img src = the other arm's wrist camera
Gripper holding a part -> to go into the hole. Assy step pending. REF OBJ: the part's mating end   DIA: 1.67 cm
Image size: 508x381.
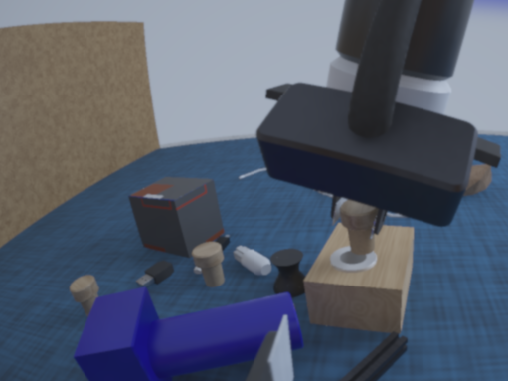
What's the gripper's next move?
Tilt the part's top 2° to the right and 4° away from the viewer, pivoting on its leading end. Shift the part 6.3 mm to the left and 2.6 mm toward the viewer. Then slide it straight in.

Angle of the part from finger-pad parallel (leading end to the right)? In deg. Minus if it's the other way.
15
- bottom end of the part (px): [362, 247]
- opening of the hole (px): [353, 256]
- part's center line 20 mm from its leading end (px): [360, 220]
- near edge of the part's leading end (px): [363, 254]
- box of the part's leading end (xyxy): [350, 241, 374, 254]
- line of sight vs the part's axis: 56°
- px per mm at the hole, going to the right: 1.6
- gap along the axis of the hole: 4.8 mm
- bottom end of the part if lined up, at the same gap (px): [352, 250]
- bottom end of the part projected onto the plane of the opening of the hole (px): [362, 254]
